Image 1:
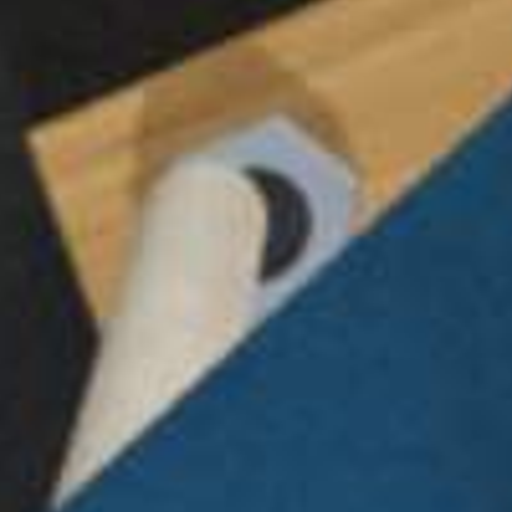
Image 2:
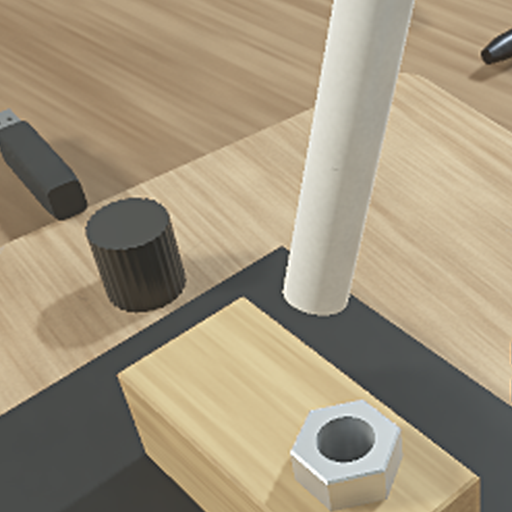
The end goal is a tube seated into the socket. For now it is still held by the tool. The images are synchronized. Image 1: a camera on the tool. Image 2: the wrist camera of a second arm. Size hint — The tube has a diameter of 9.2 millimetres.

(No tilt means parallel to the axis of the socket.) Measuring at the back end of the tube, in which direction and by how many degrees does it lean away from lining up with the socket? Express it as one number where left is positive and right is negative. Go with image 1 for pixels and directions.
-3°

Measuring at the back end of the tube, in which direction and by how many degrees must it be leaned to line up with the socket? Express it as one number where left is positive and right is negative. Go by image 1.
+3°

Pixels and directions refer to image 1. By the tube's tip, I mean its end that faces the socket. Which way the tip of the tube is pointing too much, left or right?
It points too much to the left.

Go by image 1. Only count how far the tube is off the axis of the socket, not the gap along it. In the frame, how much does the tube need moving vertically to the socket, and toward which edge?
2 mm, toward the bottom edge

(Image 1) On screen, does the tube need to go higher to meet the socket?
No

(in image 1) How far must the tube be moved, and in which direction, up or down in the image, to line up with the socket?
2 mm down

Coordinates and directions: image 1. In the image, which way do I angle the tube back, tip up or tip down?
Tip down

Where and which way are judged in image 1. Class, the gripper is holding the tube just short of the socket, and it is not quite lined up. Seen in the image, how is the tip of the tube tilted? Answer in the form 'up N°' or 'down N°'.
up 17°
